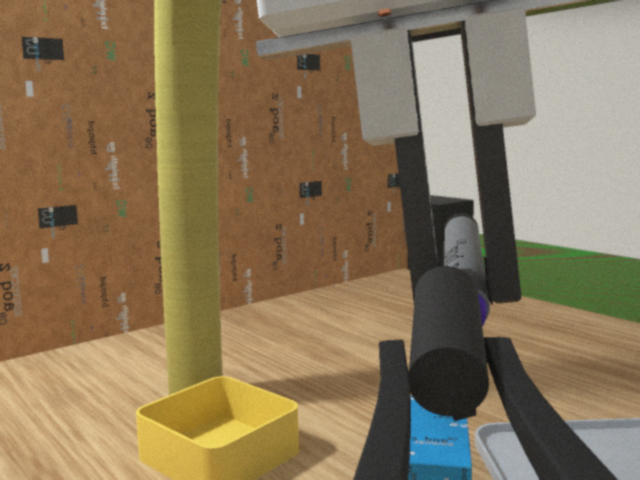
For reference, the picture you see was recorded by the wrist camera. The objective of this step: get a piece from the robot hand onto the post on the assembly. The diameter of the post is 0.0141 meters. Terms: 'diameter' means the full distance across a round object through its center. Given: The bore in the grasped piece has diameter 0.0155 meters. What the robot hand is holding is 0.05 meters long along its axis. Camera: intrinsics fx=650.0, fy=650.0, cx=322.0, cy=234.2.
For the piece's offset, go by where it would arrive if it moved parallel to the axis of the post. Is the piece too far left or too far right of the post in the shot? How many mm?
Left, 6.6 mm
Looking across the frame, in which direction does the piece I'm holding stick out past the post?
To the left.
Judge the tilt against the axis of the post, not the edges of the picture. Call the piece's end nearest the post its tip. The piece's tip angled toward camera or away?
toward
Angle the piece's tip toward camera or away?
away
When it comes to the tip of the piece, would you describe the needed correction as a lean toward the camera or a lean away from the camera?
Away
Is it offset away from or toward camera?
Toward
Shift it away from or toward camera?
Away
